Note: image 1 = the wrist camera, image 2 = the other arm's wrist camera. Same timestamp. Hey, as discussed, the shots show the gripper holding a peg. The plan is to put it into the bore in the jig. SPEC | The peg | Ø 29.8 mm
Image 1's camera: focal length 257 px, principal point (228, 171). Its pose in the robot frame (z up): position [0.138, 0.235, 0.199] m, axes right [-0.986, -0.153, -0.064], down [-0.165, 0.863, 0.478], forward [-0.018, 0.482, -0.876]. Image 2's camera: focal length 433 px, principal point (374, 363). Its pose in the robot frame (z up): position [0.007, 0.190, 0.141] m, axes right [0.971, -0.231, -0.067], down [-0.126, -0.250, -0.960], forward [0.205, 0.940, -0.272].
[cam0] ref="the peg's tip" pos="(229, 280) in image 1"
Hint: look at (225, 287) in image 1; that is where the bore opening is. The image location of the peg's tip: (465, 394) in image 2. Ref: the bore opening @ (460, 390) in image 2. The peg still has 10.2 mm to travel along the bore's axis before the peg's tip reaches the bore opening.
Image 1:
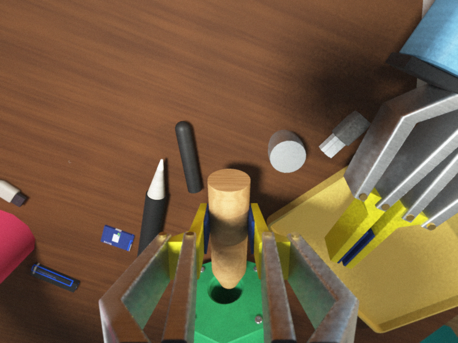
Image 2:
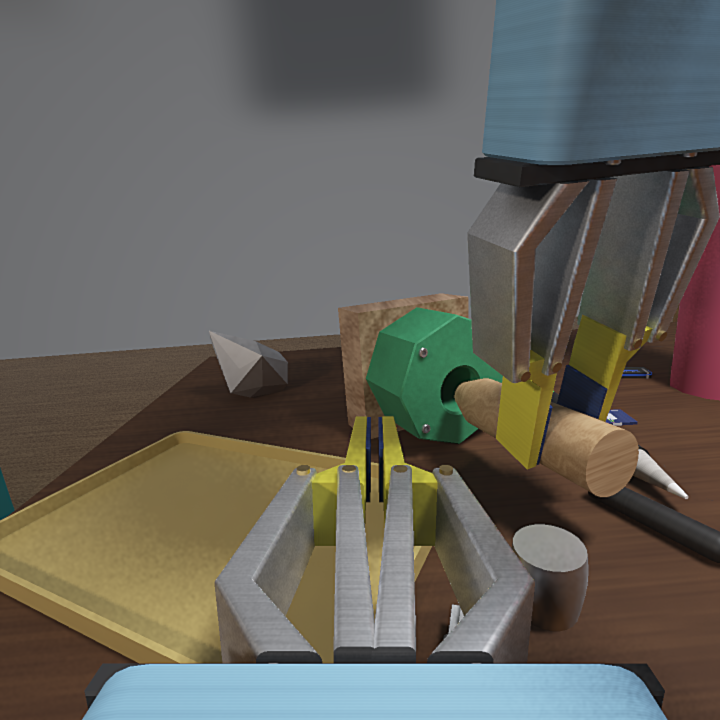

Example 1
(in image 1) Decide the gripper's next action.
Swing the peg's rear end 5.0° left and 2.8° away from the camera, pivoting on its leading end. Move the peg 3.8 mm left and 1.6 mm away from the camera. Then slide it straight in.
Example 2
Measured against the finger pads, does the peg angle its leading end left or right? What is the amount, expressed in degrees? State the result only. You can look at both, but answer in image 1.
0.0°
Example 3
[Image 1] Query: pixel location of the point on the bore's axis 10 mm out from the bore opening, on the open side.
(224, 279)
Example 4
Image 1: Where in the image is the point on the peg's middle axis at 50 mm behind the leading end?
(229, 240)
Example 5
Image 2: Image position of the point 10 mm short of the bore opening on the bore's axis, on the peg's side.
(470, 394)
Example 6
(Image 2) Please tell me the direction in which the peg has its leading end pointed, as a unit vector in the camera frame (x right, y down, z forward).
[-0.37, -0.20, 0.91]
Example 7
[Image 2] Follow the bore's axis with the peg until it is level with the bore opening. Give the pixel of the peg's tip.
(455, 390)
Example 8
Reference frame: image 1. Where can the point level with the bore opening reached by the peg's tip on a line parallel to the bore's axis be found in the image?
(230, 287)
